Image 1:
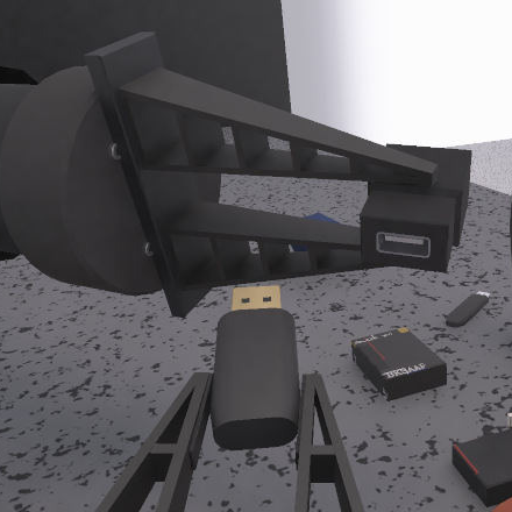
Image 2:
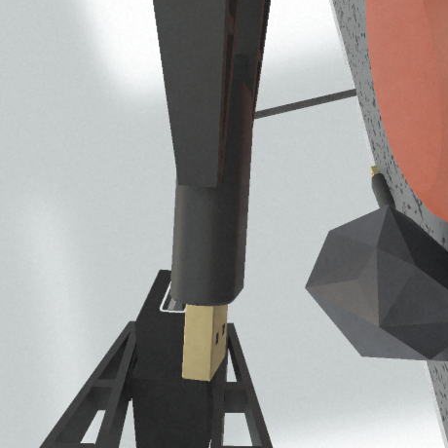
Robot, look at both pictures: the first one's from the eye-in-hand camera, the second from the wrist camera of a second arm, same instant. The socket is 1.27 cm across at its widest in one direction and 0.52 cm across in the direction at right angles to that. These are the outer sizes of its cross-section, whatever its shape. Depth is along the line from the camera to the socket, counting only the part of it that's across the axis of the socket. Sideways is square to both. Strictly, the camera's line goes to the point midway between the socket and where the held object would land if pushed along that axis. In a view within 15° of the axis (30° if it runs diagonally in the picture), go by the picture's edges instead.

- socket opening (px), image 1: (403, 244)
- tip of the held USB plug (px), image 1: (256, 293)
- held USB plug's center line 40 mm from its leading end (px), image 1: (256, 414)
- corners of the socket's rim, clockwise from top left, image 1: (378, 233), (428, 239), (428, 256), (378, 250)
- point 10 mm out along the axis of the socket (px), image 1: (395, 268)
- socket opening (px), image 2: (178, 295)
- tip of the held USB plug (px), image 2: (204, 366)
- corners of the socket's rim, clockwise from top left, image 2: (173, 279), (194, 281), (183, 311), (161, 310)
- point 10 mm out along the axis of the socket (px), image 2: (177, 258)
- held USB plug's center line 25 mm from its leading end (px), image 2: (213, 213)
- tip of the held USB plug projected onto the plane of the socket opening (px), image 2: (205, 418)
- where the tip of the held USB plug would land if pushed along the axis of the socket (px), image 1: (273, 266)

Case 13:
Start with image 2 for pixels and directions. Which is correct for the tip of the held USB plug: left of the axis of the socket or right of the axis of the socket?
right

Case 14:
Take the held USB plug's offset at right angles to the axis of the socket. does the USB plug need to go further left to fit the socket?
yes

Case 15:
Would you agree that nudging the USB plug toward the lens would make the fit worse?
Yes

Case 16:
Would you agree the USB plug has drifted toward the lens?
Yes

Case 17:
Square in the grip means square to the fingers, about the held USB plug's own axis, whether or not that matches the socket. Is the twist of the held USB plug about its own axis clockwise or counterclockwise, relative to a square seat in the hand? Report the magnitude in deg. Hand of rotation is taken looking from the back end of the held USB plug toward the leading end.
0°

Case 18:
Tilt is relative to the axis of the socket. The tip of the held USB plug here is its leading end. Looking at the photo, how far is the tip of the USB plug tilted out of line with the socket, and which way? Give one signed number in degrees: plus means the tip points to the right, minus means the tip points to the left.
-4°

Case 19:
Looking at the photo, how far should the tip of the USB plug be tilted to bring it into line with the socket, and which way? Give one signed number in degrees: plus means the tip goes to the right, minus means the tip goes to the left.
4°

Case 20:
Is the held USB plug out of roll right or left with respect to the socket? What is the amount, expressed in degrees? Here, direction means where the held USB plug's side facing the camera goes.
left, 4°

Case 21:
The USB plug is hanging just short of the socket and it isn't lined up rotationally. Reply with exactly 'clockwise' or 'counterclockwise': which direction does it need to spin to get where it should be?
counterclockwise

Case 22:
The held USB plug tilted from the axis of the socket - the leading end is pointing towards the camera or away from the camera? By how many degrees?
towards, 22°

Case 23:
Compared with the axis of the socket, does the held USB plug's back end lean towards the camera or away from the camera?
away
